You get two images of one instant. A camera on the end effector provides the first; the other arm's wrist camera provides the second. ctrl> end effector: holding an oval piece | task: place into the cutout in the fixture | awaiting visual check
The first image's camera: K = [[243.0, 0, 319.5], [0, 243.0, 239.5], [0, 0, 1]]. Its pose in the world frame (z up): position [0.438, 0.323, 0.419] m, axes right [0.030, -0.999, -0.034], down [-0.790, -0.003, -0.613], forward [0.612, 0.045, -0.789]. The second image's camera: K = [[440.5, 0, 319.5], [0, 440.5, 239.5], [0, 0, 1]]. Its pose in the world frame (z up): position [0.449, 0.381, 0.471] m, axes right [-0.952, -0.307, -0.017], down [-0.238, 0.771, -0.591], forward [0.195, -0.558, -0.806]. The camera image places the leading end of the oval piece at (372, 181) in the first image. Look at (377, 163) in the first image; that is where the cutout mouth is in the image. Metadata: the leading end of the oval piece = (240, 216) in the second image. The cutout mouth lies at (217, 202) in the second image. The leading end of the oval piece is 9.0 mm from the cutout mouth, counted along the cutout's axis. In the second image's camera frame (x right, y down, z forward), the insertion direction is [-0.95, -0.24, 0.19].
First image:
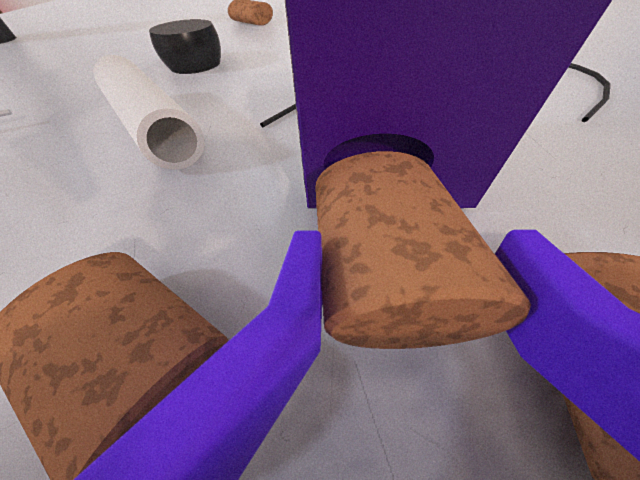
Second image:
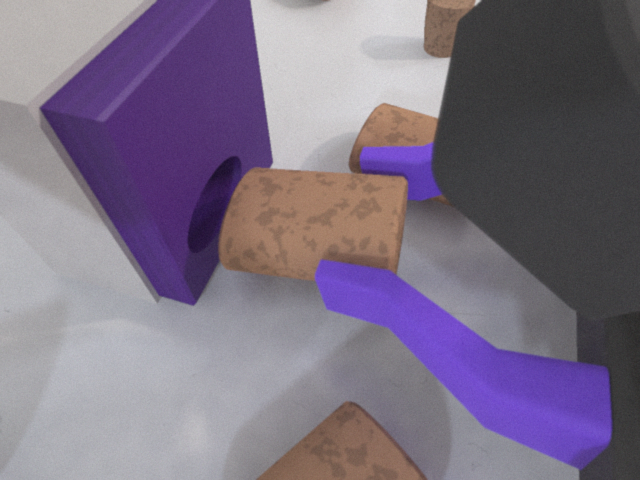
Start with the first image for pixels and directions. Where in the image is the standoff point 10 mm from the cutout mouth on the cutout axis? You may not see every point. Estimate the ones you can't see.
(381, 183)

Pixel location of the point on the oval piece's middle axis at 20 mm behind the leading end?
(388, 224)

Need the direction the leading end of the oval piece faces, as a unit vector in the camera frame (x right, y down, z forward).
[-0.05, -0.70, 0.71]

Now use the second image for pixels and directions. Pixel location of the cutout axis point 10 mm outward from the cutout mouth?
(247, 210)

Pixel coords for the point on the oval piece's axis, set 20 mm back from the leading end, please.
(304, 222)

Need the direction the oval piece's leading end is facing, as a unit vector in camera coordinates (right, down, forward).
[-0.96, -0.10, 0.25]

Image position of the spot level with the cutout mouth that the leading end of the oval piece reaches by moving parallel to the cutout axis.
(213, 209)

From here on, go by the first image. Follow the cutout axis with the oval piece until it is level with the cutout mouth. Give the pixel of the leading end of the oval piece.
(370, 164)

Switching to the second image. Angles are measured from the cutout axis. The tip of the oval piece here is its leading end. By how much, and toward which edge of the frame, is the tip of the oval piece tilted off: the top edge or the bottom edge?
8° toward the bottom edge

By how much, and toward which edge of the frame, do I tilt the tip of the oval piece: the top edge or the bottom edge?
8° toward the top edge

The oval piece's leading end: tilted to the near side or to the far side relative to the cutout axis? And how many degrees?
3° to the far side

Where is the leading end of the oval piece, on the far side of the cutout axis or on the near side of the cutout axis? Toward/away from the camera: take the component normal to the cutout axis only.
Near side

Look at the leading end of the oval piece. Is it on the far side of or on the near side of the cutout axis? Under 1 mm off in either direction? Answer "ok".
Near side

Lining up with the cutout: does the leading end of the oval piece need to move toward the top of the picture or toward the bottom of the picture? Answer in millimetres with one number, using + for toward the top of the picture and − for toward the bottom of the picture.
+2.2

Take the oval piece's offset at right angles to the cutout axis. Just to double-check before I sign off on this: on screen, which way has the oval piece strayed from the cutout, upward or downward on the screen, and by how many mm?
Downward, 2.2 mm
